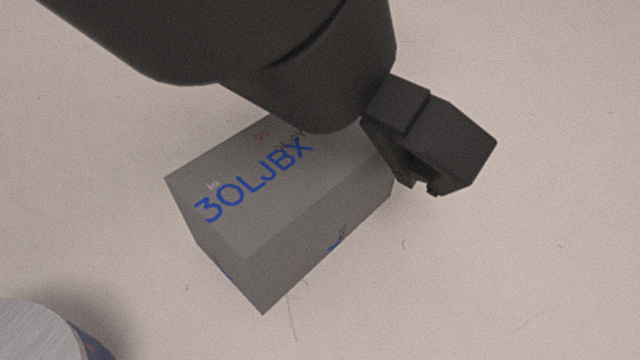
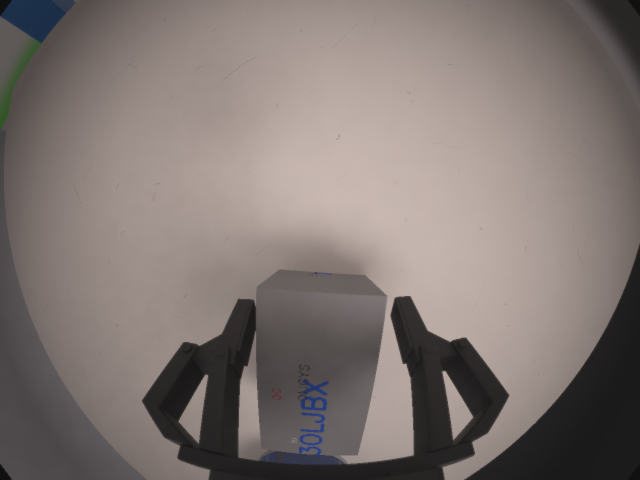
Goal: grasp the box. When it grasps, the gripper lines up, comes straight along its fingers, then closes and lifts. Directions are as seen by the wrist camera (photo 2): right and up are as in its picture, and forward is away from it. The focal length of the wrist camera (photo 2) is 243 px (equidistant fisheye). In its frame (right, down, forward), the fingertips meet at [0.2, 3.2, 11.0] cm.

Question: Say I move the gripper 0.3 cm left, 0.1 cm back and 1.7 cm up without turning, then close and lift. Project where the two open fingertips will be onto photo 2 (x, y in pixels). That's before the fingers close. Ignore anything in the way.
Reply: [248, 273] and [387, 271]

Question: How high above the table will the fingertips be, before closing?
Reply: 3.7 cm

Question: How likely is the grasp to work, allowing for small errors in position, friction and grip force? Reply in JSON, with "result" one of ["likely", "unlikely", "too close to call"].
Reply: {"result": "likely"}
